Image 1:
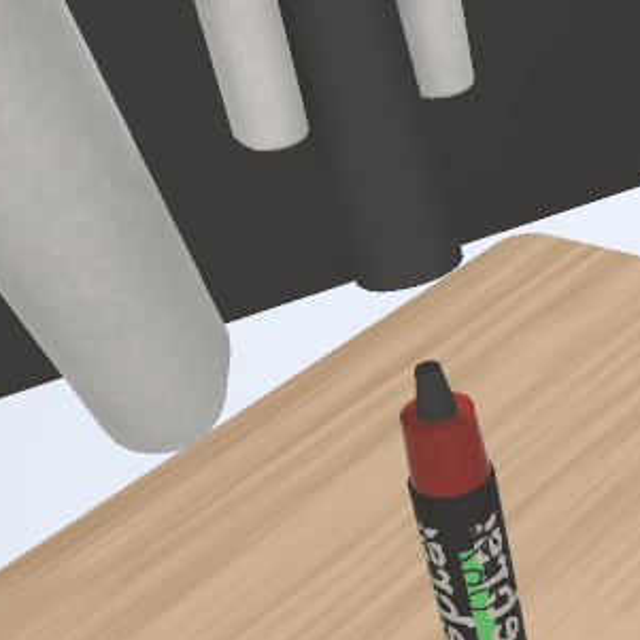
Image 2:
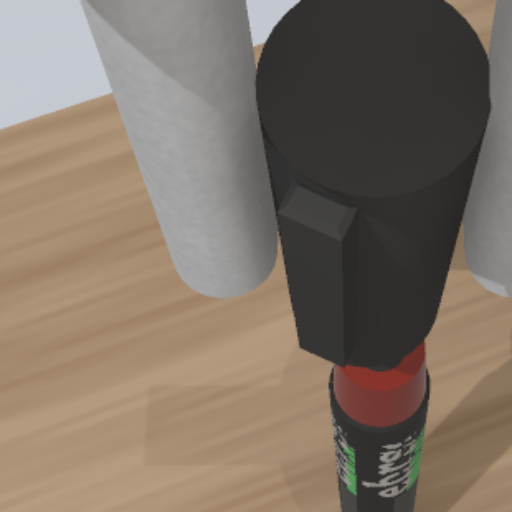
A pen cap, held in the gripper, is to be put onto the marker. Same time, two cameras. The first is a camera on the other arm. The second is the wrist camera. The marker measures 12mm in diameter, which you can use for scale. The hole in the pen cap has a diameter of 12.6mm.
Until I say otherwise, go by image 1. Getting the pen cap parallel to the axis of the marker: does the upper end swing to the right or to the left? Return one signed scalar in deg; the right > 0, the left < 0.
4

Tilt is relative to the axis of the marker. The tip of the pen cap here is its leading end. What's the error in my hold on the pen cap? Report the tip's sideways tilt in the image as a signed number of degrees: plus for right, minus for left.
4°

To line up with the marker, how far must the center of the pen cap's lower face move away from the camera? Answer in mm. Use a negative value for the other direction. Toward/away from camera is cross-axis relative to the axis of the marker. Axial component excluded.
-3.6

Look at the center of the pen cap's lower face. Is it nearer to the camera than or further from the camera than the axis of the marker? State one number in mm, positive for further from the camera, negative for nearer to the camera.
3.6

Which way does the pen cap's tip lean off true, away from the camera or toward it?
Toward

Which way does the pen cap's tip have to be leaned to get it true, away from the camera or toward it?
Away

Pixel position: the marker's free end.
(427, 367)

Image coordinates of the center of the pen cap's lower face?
(410, 270)

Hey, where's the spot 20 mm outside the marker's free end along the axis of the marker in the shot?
(398, 231)

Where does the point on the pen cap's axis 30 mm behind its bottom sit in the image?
(342, 36)

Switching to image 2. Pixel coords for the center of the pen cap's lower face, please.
(365, 296)

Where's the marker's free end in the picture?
(380, 322)

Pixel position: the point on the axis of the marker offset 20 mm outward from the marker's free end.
(382, 230)

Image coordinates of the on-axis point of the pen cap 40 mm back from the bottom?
(374, 96)

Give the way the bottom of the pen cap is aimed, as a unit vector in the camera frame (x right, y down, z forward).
[-0.03, 0.18, 0.98]

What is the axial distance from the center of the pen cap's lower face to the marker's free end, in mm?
12.8 mm

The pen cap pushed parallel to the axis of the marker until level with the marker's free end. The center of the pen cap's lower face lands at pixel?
(366, 348)

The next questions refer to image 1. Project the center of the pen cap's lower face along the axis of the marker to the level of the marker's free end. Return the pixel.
(428, 354)
